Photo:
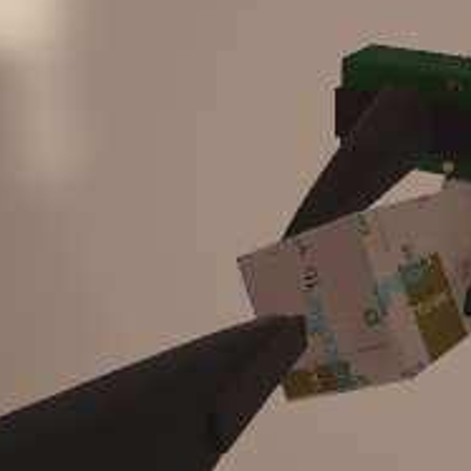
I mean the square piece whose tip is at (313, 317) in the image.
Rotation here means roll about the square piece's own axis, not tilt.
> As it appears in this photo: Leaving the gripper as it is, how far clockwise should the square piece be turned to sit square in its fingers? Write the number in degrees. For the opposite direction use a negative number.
30
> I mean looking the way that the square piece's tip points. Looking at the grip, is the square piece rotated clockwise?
yes
